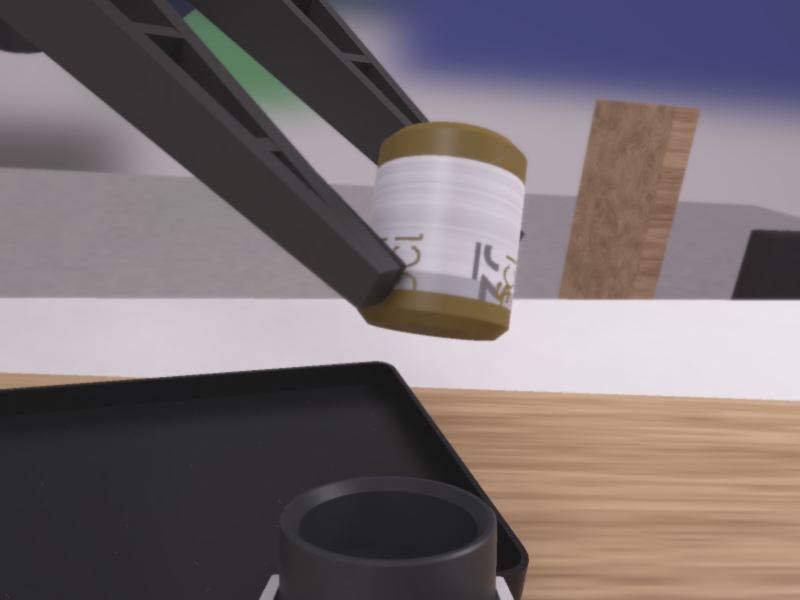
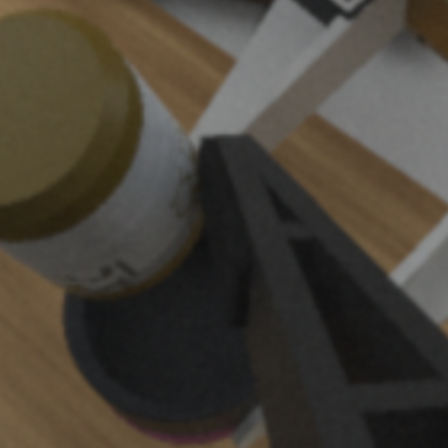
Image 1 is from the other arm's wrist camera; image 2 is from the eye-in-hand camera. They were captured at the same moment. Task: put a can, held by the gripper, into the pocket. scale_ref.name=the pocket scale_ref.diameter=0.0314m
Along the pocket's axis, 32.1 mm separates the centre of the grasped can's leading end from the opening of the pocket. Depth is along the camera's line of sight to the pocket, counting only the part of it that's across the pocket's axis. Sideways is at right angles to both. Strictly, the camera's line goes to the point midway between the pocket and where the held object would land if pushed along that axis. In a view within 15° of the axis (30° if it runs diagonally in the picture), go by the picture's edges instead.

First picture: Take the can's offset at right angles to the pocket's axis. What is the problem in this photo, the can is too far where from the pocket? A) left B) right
B

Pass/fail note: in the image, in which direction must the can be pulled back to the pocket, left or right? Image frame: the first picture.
Left

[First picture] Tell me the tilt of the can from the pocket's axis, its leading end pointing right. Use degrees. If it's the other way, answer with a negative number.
-7

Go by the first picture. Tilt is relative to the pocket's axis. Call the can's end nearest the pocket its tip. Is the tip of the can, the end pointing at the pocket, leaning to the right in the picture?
No

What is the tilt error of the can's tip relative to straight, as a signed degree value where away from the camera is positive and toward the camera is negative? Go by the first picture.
-10°

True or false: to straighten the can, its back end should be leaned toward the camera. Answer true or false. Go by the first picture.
true
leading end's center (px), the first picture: (430, 331)
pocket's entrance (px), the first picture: (388, 511)
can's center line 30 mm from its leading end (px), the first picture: (451, 168)
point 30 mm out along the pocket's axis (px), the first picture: (391, 342)
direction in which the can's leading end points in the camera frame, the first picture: [-0.13, 0.98, -0.13]
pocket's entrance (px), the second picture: (177, 306)
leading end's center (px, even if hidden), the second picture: (117, 207)
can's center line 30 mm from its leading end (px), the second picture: (21, 120)
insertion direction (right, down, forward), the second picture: [0.19, 0.53, 0.83]
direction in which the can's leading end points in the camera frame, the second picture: [0.38, 0.49, 0.78]
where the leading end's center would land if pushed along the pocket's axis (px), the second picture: (149, 277)
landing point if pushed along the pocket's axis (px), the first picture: (427, 512)
